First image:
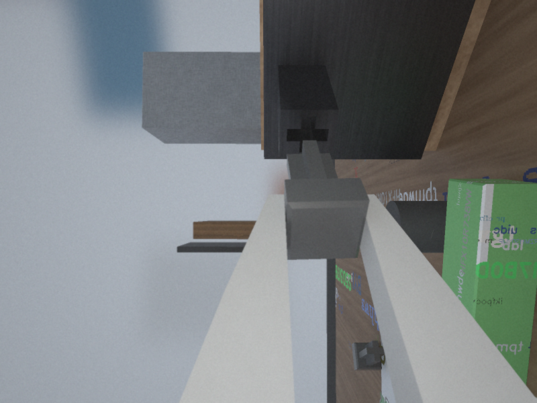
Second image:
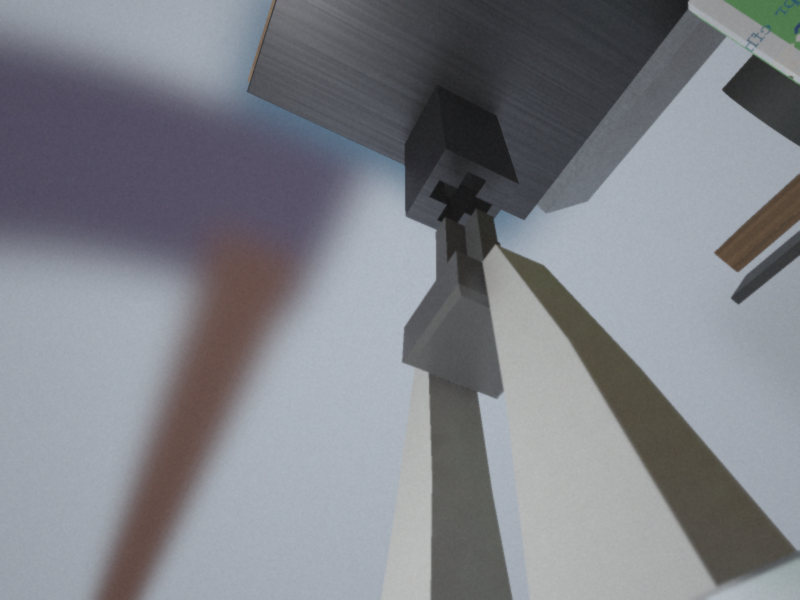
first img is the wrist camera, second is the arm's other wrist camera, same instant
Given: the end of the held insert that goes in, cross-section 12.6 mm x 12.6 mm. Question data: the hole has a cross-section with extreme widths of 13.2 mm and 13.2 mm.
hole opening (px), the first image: (307, 135)
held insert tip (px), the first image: (308, 159)
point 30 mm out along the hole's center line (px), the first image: (316, 196)
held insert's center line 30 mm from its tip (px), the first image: (323, 226)
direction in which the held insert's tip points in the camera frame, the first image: [-0.03, -0.61, 0.79]
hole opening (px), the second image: (461, 200)
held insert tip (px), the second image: (468, 237)
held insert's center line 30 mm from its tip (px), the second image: (478, 338)
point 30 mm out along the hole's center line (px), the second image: (475, 291)
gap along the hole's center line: 12.2 mm
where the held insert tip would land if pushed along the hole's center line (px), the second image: (462, 205)
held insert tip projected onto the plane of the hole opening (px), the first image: (305, 137)

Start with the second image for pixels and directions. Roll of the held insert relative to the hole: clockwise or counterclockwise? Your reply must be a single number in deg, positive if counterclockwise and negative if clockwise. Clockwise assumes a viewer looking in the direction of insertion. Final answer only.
0.4

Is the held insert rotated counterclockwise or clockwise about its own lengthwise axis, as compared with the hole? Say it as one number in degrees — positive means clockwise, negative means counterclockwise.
-0.4

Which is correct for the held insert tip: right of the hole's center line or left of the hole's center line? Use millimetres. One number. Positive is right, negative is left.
0.2

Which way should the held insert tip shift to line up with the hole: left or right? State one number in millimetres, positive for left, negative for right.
0.2

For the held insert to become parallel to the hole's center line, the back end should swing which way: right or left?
right

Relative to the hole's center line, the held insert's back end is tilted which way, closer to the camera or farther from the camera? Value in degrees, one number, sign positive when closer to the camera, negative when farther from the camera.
3.9

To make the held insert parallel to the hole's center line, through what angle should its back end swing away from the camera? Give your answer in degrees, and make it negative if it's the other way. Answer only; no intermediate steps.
3.9

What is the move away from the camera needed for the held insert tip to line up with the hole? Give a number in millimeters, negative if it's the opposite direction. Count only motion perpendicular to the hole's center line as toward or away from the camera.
-1.1

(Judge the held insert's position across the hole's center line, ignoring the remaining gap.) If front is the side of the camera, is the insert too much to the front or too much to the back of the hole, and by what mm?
Too much to the back, 1.1 mm.

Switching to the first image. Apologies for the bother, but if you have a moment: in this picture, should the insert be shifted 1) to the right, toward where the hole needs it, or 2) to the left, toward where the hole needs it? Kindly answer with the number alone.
1

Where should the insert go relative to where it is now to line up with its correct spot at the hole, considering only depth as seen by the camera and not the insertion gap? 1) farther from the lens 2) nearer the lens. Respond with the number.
2

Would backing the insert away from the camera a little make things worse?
Yes
